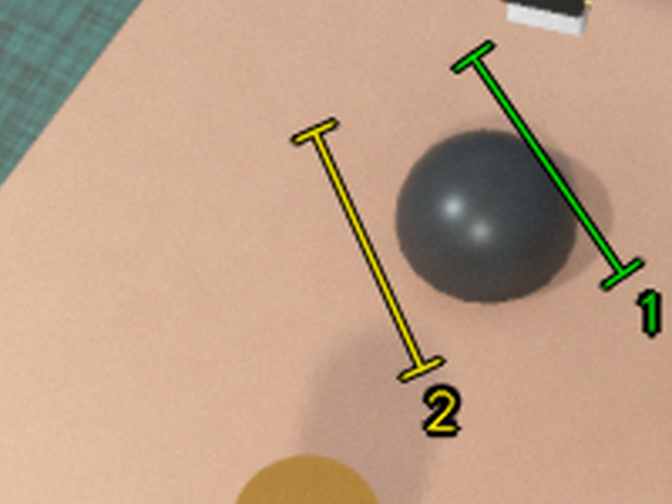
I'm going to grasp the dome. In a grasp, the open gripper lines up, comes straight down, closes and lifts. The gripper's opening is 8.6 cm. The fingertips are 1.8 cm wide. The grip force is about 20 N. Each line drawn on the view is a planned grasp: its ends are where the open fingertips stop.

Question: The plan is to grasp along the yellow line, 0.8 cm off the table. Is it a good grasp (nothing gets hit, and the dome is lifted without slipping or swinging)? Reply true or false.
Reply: false
